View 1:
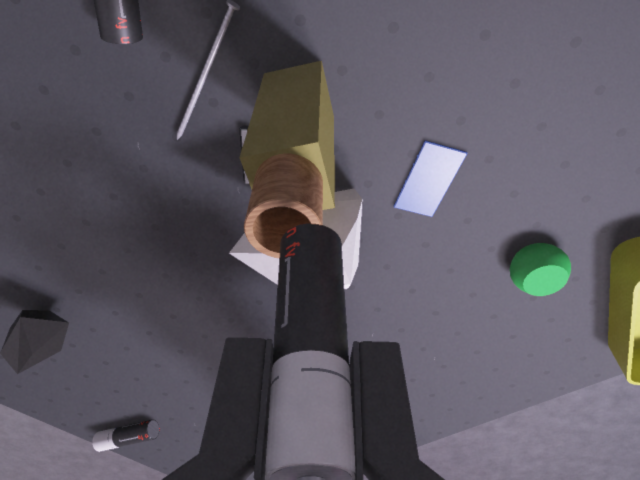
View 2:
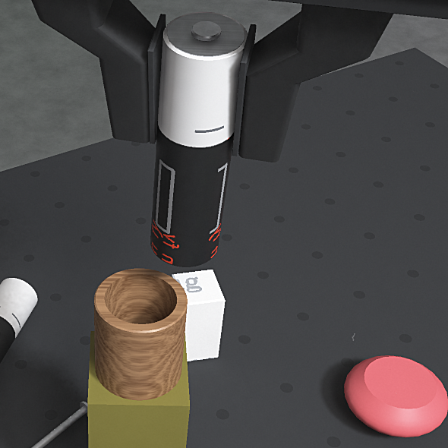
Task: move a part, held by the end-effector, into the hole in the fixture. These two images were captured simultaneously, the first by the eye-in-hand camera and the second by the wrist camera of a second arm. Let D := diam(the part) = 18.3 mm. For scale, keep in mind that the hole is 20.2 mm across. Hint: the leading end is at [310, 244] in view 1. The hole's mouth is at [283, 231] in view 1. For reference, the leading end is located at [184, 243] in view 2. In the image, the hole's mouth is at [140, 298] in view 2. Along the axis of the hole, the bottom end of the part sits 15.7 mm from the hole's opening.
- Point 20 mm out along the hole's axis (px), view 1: [277, 273]

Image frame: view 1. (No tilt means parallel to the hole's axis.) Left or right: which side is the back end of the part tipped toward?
Right

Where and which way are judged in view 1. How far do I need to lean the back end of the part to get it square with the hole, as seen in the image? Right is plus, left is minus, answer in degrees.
-2°
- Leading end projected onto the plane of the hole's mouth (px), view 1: [312, 212]

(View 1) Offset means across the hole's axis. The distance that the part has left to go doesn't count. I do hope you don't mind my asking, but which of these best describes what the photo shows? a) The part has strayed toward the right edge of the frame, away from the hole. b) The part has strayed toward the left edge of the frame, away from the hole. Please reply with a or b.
a

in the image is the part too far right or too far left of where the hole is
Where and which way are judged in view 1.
too far right

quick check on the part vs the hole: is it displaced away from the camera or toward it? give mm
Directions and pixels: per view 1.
toward the camera, 9 mm

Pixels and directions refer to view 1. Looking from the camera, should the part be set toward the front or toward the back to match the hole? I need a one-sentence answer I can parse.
It should be set toward the back.
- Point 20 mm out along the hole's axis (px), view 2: [142, 243]

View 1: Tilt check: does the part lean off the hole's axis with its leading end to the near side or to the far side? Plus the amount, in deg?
Near side, 5°
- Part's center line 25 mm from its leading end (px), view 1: [310, 314]
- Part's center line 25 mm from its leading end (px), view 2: [191, 173]
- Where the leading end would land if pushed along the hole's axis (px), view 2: [180, 285]
